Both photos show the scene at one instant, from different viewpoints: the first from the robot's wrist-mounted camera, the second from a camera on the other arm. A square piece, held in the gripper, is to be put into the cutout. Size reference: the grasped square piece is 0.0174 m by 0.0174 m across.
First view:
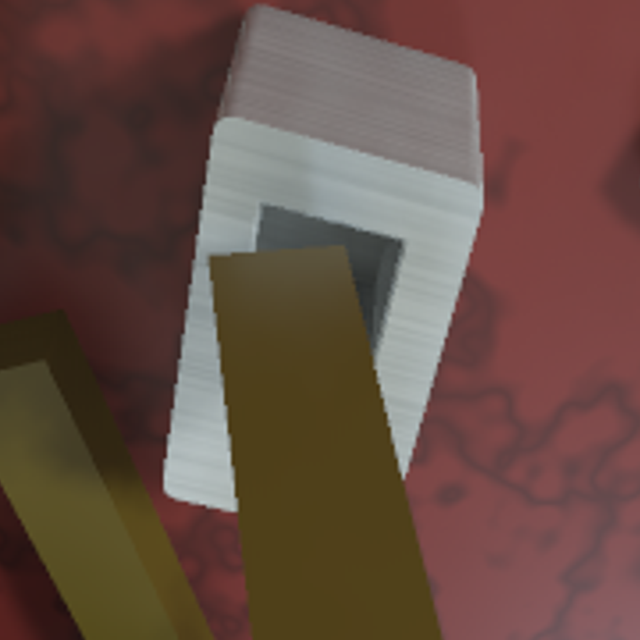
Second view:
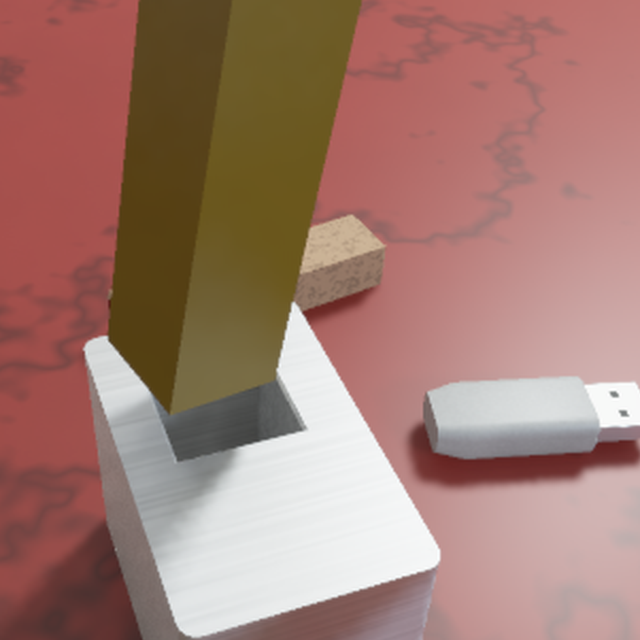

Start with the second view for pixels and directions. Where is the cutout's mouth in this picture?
(221, 399)

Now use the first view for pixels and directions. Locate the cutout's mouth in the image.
(318, 292)

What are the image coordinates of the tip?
(282, 315)

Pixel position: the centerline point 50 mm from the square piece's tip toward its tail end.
(322, 545)

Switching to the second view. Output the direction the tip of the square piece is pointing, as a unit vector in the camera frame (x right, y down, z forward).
[-0.17, 0.77, 0.62]

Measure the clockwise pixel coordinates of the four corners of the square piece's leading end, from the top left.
(107, 339), (209, 311), (275, 380), (169, 415)

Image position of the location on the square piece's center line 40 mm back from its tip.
(232, 101)

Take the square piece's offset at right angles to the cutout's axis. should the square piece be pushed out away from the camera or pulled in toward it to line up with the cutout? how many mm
pushed out away from the camera, 1.1 mm

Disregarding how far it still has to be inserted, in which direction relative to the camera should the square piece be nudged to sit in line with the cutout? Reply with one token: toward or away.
away

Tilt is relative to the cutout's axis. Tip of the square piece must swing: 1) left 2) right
2

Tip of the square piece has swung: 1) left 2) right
1

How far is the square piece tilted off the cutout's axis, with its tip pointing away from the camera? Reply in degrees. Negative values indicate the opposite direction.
-3

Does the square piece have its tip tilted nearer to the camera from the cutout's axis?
Yes

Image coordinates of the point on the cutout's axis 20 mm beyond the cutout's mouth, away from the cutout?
(220, 295)

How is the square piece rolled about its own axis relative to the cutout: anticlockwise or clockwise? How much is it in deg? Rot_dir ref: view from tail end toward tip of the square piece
Anticlockwise, 15°

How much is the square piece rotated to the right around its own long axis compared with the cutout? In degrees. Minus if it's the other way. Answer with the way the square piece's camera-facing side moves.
+15

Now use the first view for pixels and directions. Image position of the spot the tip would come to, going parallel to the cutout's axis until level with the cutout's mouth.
(286, 283)

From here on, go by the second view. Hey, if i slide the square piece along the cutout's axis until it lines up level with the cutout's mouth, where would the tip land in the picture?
(192, 405)

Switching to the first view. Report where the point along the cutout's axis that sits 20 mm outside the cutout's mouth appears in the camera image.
(309, 365)

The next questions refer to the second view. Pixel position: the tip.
(190, 360)

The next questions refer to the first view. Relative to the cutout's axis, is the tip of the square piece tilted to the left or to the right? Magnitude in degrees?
Left, 9°

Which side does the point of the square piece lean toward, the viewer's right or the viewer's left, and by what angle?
The viewer's left, 9°

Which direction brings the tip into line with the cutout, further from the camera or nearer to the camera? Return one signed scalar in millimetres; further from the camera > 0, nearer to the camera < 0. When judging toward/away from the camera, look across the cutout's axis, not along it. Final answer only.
+0.4
